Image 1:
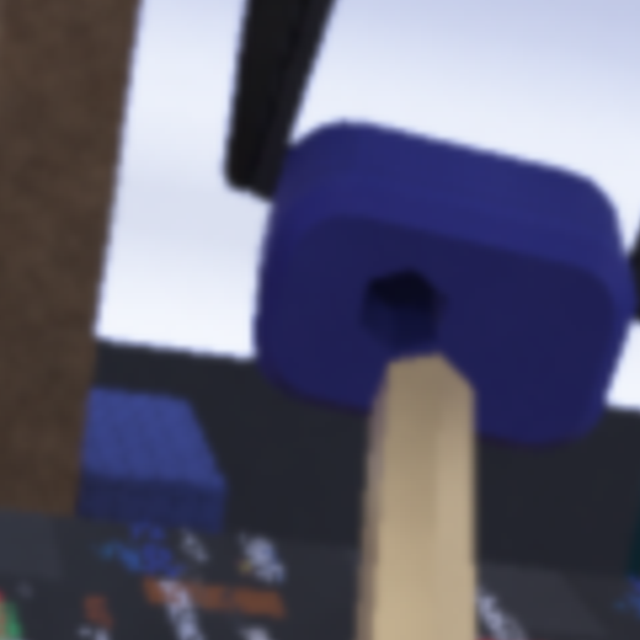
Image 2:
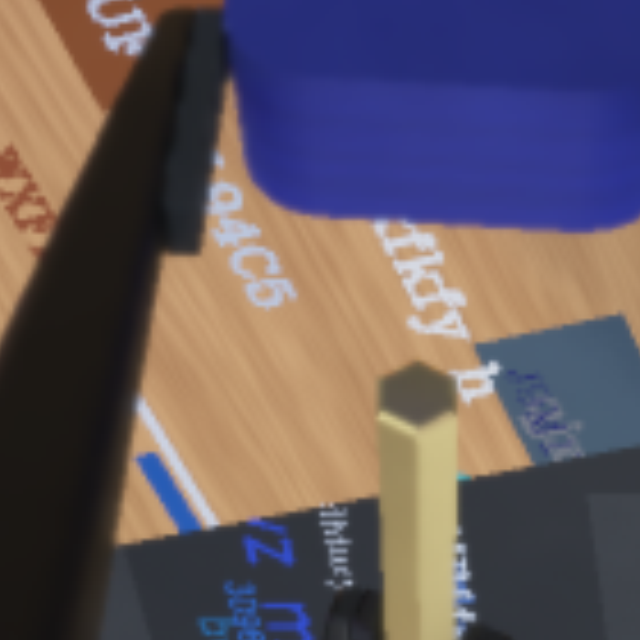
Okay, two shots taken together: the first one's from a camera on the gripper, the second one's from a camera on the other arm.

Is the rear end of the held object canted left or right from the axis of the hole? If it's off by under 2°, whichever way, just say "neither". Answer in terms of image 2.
neither

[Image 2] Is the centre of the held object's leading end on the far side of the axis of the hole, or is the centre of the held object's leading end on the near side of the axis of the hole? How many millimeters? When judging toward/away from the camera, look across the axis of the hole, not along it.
Near side, 5 mm

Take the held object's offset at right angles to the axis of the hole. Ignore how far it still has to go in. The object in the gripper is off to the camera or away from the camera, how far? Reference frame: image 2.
To the camera, 5 mm.

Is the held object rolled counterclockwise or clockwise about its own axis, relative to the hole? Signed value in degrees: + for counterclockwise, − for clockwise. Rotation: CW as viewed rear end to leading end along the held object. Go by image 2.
-6

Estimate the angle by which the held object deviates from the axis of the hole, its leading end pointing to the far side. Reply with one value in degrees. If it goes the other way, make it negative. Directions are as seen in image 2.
-1
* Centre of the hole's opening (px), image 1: (402, 310)
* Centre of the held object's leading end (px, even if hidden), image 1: (422, 395)
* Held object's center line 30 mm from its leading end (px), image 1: (414, 621)
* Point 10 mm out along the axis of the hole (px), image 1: (403, 365)
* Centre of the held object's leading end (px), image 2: (416, 394)
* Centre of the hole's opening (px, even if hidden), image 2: (410, 139)
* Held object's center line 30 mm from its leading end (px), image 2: (419, 584)
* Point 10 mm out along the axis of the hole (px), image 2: (415, 226)
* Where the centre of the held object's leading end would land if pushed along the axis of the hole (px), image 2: (404, 193)
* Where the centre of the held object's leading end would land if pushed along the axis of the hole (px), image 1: (418, 255)

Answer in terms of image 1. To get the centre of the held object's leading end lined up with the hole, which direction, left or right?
Left
